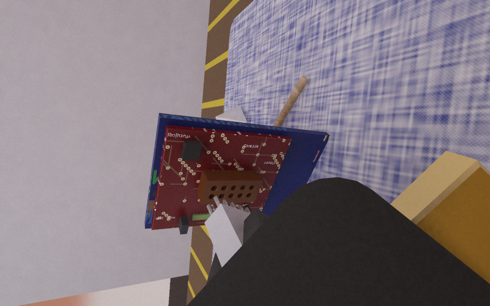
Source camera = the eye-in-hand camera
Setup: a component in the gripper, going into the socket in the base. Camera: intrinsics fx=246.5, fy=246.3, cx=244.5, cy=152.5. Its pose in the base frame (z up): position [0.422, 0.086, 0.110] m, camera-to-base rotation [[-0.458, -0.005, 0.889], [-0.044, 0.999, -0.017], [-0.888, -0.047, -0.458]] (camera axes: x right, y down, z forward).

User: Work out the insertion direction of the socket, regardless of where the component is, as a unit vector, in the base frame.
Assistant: [0.85, -0.53, 0.00]
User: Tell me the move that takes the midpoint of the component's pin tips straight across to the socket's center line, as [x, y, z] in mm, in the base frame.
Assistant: [-0.7, -1.2, -4.8]
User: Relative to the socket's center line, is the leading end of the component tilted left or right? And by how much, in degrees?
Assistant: 3° left
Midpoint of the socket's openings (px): x=232, y=192
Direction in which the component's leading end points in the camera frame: [-0.41, -0.54, 0.74]
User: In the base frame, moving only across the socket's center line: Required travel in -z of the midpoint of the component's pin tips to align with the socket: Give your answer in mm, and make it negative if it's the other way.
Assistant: 5
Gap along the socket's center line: 9 mm
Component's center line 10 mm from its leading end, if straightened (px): x=236, y=223
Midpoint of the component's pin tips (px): x=228, y=207
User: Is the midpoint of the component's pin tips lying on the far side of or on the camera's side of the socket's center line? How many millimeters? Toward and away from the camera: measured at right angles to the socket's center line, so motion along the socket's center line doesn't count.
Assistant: 2 mm to the camera's side
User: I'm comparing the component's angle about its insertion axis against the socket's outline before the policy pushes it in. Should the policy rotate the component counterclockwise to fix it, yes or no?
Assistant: Yes.
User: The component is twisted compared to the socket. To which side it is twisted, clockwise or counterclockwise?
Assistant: Clockwise
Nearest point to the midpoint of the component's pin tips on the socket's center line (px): x=238, y=204
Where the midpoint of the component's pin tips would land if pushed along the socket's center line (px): x=223, y=194
